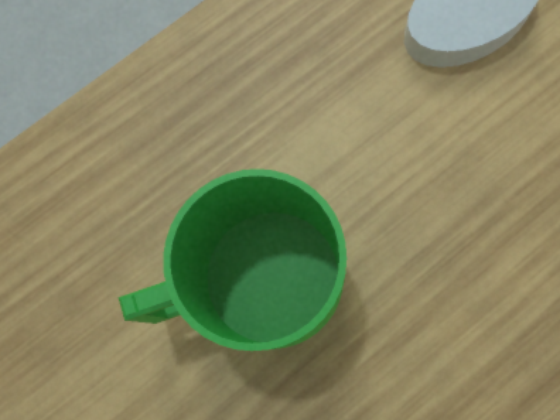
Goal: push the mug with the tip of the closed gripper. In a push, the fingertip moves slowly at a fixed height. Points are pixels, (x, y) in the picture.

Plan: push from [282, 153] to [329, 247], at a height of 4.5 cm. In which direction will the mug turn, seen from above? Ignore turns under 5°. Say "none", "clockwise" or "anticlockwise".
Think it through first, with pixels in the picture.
In the picture, it goes mostly down.
The center of mass is at [257, 273].
The push's line passes right of the center of mass.
Pushing down, right of the center of mass, turns it clockwise.
Answer: clockwise
